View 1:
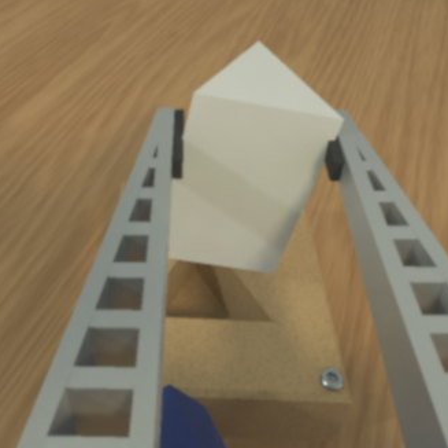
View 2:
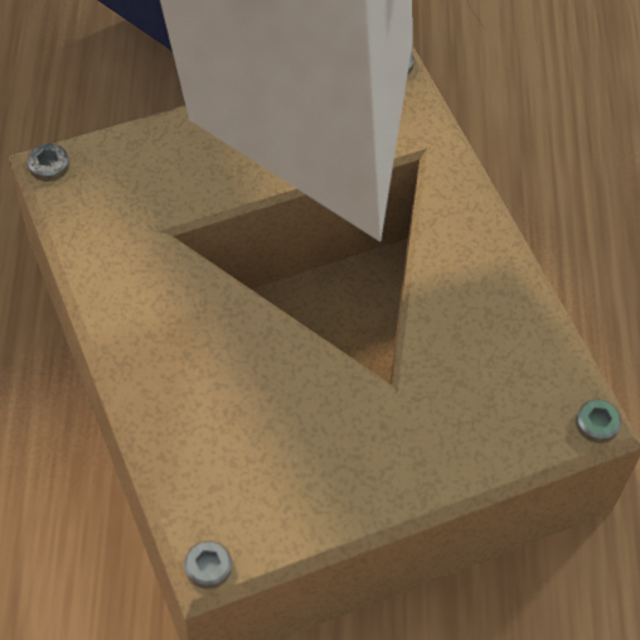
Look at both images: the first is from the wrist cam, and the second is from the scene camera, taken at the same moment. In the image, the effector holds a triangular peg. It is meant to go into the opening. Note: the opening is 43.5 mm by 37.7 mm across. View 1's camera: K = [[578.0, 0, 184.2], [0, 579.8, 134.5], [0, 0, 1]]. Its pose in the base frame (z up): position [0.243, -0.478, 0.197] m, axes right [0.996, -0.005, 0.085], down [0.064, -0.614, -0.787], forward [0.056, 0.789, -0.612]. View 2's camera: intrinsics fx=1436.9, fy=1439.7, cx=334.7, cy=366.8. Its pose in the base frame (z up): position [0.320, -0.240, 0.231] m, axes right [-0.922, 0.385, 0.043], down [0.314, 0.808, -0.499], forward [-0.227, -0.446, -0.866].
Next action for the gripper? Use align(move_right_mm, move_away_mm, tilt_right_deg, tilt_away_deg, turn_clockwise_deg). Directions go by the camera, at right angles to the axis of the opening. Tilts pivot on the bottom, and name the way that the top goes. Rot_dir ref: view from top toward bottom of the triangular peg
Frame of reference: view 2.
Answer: align(1.4, -3.0, 6, 3, -1)
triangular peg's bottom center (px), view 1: (213, 237)
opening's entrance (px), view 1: (204, 283)
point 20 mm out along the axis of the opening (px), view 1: (210, 243)
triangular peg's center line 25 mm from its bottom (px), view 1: (234, 176)
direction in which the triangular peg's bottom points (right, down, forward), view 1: [-0.20, 0.77, 0.60]
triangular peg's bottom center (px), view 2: (327, 131)
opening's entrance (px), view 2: (328, 253)
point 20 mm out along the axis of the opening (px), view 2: (333, 175)
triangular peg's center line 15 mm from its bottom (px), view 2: (319, 64)
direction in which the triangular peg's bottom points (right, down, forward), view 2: [0.06, 0.46, 0.88]
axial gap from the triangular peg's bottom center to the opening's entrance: 26.1 mm
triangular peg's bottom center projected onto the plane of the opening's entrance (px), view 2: (320, 236)
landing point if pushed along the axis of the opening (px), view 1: (204, 292)
